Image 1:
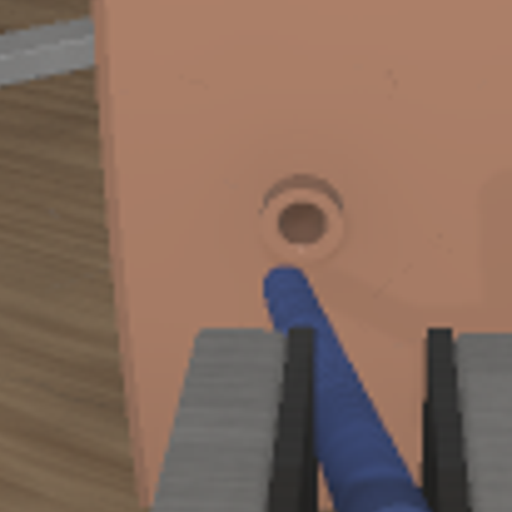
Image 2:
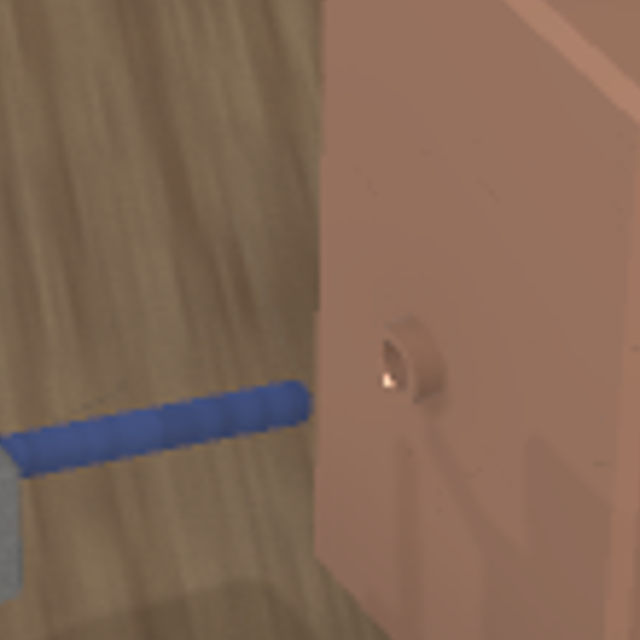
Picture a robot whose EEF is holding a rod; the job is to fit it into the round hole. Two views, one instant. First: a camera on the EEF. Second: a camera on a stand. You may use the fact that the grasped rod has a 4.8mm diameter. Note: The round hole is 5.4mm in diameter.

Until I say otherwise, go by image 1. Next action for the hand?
Tilt the rod's tail end 6° to the left and 18° away from the viewer, pivoting on its tip. Move the rod 1.5 mm to the right and 1.7 mm toward the viewer. Then guide it straight in.
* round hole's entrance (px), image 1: (302, 225)
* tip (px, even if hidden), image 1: (285, 286)
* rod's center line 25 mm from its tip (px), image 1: (313, 354)
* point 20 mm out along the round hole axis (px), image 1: (298, 323)
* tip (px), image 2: (300, 401)
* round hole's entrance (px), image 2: (393, 366)
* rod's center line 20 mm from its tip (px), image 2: (157, 429)
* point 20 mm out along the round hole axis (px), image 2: (230, 427)
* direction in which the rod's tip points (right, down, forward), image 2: [0.79, -0.16, 0.59]
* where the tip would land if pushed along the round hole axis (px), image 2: (384, 369)
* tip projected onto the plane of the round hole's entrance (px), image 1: (288, 238)
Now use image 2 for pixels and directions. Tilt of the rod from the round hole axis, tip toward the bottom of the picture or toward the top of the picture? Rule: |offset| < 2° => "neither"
down
